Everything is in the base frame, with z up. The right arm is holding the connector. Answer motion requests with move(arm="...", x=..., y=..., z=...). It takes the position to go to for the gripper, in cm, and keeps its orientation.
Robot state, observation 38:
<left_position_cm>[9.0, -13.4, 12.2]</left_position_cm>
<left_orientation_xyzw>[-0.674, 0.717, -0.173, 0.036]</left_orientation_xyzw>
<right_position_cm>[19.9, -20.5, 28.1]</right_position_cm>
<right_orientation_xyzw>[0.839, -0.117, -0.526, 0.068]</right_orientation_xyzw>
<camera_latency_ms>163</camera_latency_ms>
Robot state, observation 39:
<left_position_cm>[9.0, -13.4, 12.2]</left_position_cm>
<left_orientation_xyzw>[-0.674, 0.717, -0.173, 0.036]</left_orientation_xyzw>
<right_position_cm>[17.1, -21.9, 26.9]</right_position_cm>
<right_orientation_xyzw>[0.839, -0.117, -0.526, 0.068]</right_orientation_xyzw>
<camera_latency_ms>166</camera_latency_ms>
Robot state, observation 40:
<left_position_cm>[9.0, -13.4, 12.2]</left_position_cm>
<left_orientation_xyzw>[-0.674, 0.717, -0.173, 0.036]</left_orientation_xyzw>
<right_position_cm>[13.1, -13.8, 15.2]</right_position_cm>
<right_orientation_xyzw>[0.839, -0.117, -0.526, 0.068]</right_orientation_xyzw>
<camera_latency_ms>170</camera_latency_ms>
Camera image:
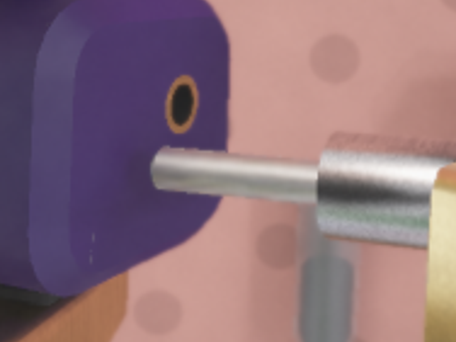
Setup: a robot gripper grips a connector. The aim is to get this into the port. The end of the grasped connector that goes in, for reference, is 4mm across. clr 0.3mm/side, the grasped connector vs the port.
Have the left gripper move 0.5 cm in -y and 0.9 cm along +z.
move(arm="left", x=9.0, y=-13.9, z=13.1)
